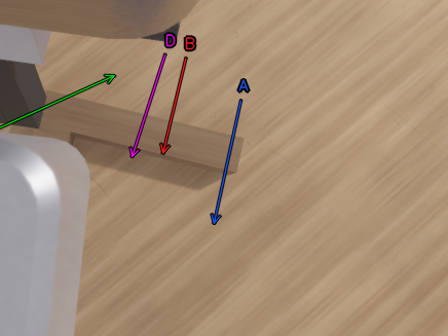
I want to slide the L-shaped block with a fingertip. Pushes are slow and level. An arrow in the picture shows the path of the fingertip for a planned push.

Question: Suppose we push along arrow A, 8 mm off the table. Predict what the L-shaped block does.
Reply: It slides, and turns clockwise by about 40° (seen from above).
